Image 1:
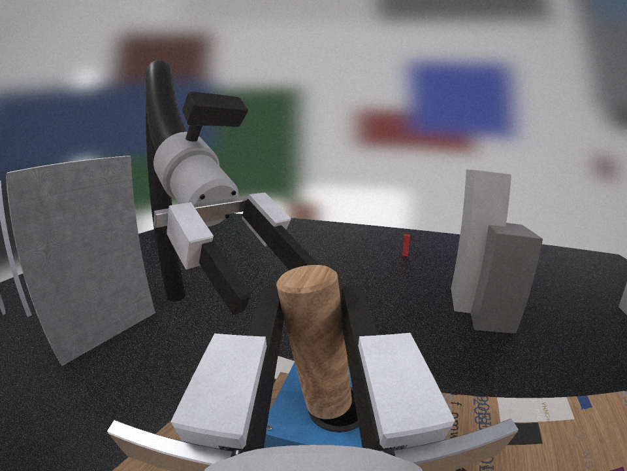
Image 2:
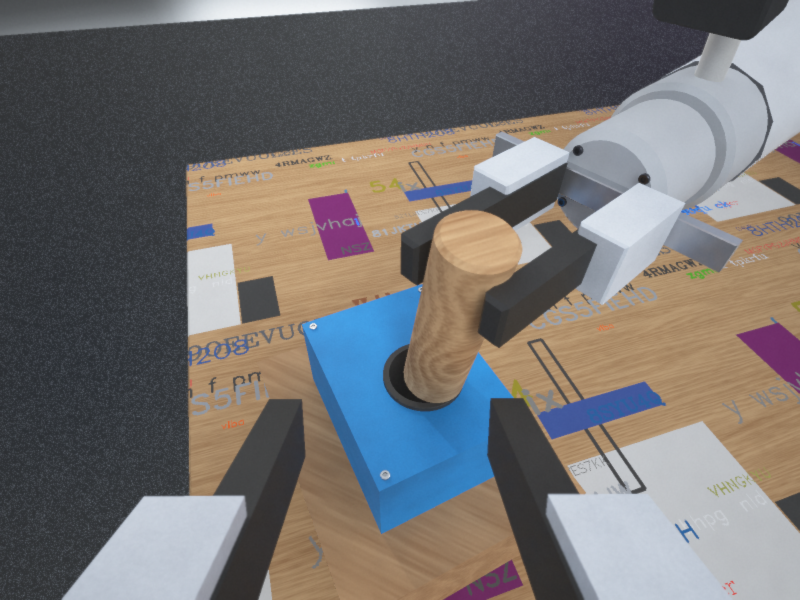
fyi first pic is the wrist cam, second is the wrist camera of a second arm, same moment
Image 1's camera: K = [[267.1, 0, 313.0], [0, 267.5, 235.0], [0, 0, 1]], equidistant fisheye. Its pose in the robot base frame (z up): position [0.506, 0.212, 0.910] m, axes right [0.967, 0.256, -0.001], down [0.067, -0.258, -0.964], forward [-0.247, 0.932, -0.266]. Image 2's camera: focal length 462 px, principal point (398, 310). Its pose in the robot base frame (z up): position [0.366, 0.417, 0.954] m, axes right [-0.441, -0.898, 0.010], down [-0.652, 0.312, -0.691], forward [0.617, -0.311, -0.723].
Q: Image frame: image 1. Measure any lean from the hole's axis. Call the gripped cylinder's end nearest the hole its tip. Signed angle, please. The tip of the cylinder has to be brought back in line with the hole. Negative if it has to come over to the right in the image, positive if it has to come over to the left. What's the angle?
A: 8°
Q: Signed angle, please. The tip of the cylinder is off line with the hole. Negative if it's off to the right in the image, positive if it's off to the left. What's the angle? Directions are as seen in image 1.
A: -8°
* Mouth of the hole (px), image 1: (339, 405)
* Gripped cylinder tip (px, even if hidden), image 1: (329, 403)
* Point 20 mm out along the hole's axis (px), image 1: (340, 388)
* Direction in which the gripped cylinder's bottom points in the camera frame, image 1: [0.15, 0.96, 0.26]
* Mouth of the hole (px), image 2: (423, 373)
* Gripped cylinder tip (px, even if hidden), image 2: (433, 376)
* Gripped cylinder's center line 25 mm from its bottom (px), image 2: (441, 351)
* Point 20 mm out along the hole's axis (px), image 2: (425, 349)
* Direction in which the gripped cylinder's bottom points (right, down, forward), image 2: [-0.10, 0.60, 0.79]
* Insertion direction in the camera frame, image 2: [-0.01, 0.69, 0.72]
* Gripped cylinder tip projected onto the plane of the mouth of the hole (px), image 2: (432, 381)
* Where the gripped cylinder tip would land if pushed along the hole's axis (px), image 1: (329, 406)
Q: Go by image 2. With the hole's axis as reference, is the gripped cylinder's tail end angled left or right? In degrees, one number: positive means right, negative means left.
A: 6
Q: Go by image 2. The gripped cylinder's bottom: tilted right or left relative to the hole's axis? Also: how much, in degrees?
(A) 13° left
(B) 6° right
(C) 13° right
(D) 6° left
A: D
